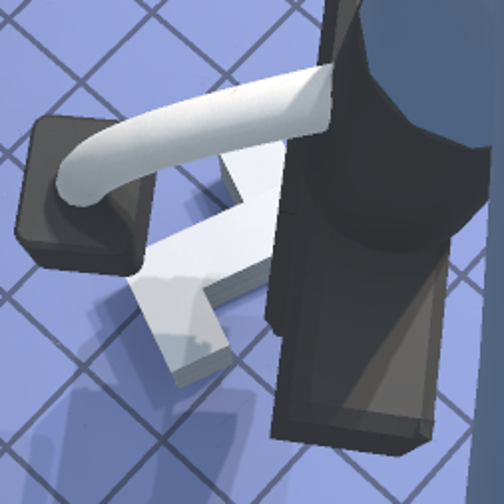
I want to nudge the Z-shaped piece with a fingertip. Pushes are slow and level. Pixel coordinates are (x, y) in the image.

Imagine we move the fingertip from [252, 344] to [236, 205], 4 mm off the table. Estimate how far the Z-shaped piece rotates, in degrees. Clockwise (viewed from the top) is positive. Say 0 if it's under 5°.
-32
